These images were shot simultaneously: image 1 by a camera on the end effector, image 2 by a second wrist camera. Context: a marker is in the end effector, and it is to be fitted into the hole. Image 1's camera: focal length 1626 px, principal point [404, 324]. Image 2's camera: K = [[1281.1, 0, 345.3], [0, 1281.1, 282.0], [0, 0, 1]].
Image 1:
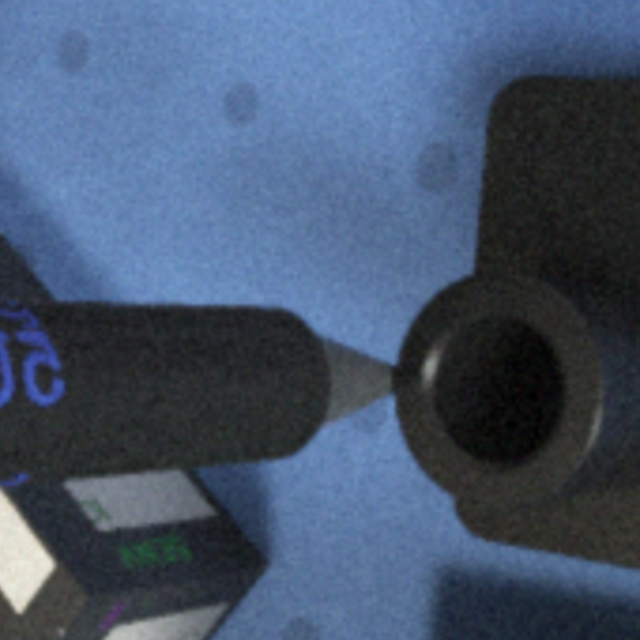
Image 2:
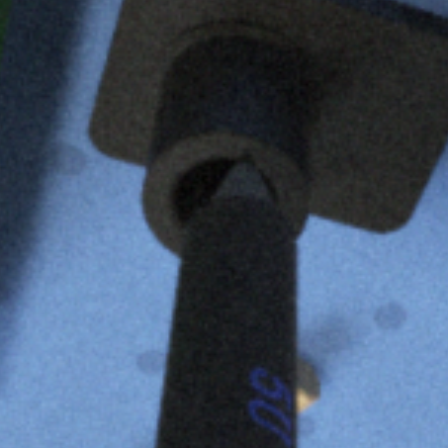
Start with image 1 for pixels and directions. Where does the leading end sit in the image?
[406, 378]
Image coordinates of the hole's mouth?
[492, 390]
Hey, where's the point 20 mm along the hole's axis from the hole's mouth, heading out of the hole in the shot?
[388, 394]
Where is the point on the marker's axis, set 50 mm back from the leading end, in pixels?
[50, 391]
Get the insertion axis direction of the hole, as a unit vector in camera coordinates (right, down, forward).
[0.52, 0.01, 0.85]
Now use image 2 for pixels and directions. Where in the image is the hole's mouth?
[225, 205]
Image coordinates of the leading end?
[245, 157]
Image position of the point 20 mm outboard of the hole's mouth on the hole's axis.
[218, 290]
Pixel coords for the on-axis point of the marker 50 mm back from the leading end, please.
[230, 383]
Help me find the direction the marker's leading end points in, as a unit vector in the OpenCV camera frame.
[-0.03, -0.57, 0.82]
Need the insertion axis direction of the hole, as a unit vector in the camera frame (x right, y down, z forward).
[-0.03, -0.61, 0.79]
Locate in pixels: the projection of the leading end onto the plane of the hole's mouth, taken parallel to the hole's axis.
[246, 152]
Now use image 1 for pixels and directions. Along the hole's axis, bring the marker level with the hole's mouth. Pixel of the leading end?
[413, 378]
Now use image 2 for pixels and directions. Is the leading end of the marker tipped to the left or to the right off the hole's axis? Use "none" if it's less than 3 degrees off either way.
none
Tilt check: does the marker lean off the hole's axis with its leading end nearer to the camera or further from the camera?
further
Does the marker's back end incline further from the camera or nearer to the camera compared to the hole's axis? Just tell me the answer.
nearer
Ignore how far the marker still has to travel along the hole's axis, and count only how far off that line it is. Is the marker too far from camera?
No
